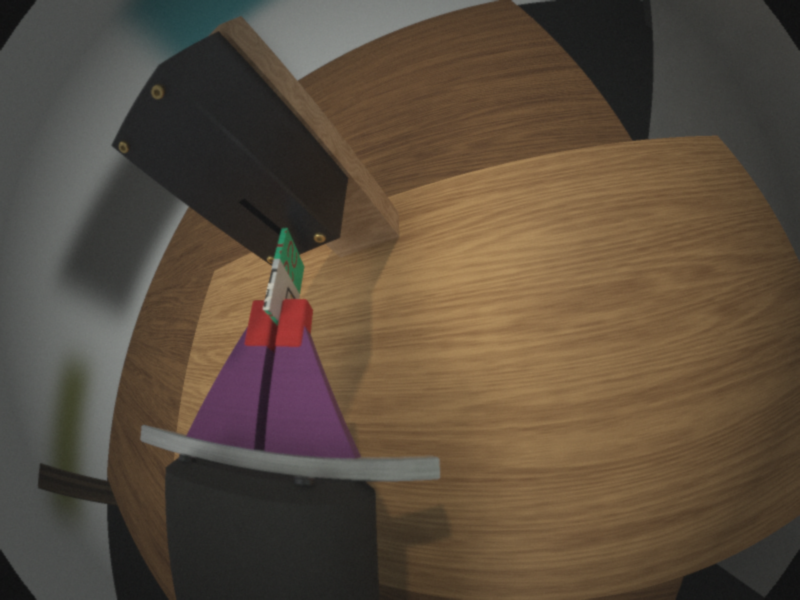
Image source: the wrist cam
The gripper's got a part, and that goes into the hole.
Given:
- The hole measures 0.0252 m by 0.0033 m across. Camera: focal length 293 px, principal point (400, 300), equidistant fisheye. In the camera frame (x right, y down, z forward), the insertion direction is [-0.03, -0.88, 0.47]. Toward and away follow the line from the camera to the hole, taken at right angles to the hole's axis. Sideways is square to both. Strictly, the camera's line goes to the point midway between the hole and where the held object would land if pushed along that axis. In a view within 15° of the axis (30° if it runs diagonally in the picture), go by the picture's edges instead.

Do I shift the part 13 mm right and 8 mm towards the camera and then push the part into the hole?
No. That move goes the wrong way. Roll the part 26° counterclockwise, as seen from its tail end. Move the part 13 mm left and 8 mm towards the camera. Then push it straight in.

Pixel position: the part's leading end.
(294, 248)

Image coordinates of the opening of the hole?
(265, 220)

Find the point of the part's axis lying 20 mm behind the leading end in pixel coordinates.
(285, 294)

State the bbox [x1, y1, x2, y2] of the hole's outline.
[238, 198, 291, 240]

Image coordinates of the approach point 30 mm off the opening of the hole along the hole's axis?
(245, 292)

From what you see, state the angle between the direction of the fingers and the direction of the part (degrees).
0°

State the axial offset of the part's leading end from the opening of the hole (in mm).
3 mm

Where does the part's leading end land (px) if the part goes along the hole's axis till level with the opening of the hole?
(295, 241)
